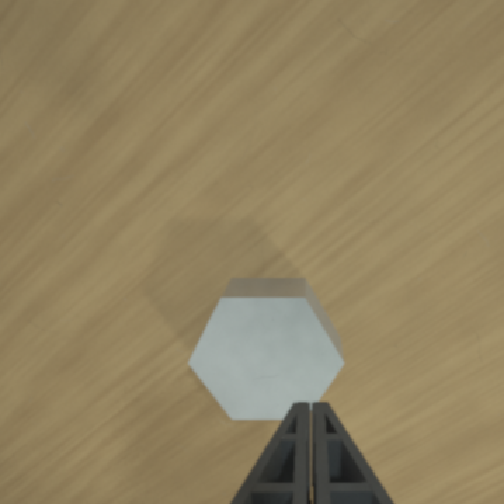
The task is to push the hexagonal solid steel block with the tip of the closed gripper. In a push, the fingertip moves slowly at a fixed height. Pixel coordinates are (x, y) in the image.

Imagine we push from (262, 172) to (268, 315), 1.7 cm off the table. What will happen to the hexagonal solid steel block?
It slides along with almost no turn.
